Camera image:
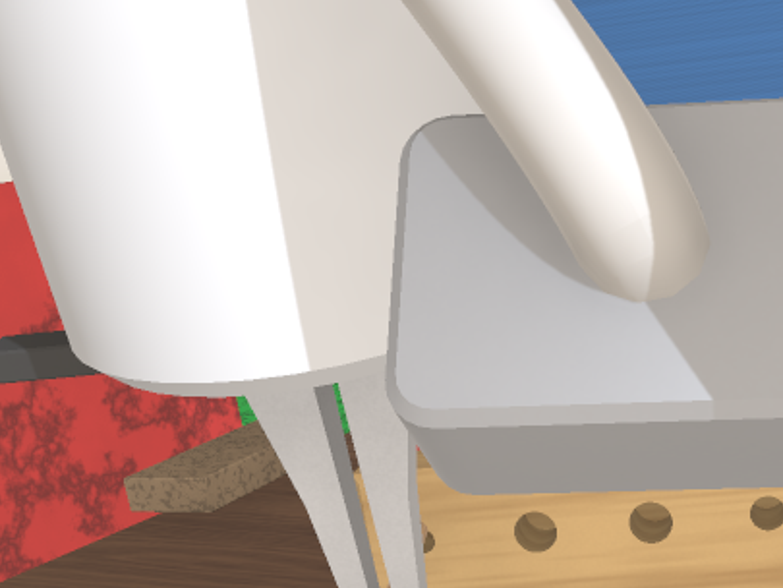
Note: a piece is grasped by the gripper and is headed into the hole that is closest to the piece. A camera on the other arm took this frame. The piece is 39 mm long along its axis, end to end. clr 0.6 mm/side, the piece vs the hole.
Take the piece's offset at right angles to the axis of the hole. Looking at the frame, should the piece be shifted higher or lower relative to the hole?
Lower

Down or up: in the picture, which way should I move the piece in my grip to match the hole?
down
